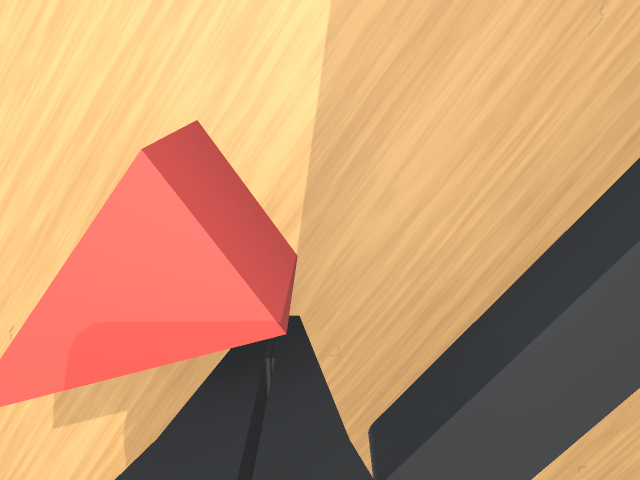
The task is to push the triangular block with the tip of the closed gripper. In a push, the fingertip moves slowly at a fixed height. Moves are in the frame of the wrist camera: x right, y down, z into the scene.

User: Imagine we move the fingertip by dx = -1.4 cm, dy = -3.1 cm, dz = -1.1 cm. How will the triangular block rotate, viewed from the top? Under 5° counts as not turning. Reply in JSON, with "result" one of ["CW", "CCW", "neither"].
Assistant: {"result": "CCW"}
